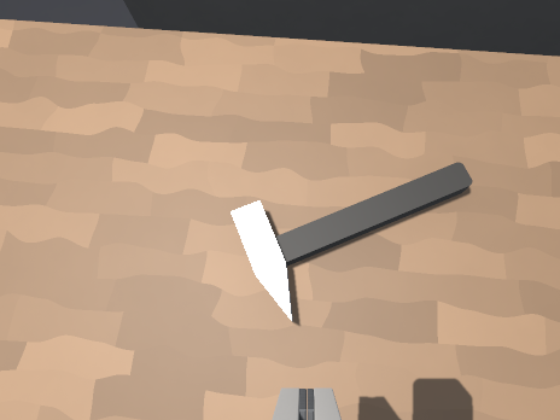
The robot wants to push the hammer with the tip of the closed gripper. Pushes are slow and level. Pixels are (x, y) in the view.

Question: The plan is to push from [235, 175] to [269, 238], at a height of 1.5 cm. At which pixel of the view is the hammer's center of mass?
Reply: [276, 249]

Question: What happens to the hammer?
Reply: It slides along with almost no turn.
